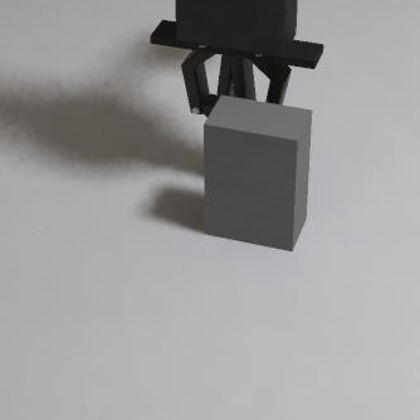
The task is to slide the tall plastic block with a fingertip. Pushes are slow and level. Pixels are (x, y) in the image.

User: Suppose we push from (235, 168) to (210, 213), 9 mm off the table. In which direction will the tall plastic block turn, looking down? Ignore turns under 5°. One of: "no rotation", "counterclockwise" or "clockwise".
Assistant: counterclockwise
